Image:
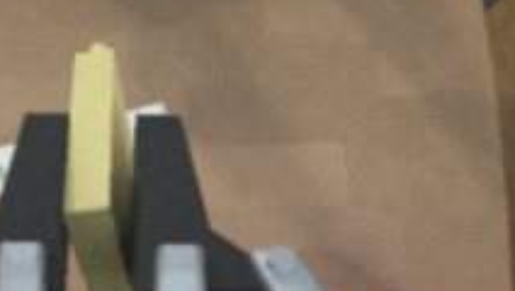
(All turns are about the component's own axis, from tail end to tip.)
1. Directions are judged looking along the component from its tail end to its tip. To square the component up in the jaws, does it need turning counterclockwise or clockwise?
Clockwise
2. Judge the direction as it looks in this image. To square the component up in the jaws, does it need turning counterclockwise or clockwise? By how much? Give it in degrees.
Clockwise, 12 deg
